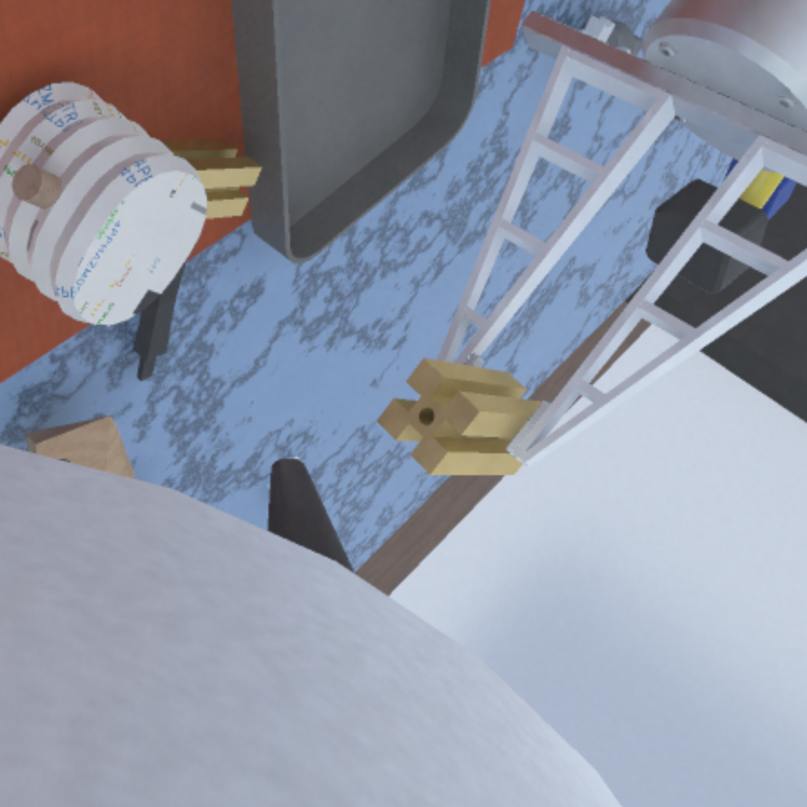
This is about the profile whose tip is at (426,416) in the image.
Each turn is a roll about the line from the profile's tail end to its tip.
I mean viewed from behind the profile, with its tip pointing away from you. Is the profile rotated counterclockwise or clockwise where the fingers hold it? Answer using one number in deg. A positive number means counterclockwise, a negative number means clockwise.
8
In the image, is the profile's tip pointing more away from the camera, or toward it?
Toward
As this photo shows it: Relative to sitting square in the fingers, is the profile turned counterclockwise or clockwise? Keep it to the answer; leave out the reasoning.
Clockwise
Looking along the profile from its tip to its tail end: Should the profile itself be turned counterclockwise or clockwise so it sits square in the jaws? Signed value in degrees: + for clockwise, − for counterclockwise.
-8
